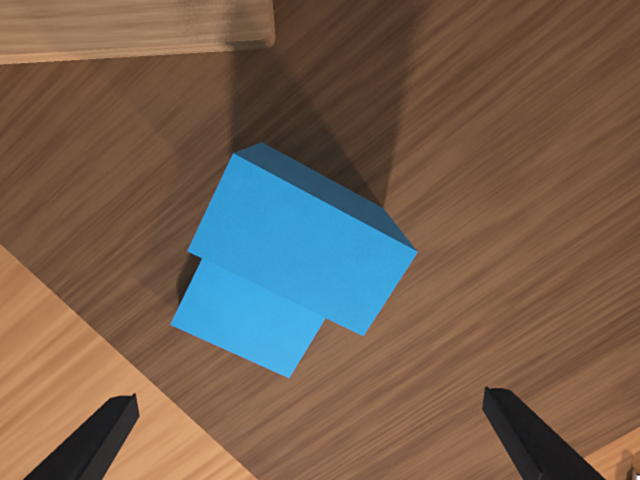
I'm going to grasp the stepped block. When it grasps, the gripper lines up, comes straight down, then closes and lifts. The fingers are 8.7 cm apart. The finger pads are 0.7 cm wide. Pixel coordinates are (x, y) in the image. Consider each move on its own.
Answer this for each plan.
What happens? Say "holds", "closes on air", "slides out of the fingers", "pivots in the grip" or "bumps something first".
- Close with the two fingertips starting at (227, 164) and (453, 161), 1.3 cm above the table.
slides out of the fingers
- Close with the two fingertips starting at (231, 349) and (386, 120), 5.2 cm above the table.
holds
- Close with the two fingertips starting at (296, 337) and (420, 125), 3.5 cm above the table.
holds
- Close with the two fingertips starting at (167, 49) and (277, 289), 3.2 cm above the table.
slides out of the fingers
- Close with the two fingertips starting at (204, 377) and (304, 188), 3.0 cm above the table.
bumps something first
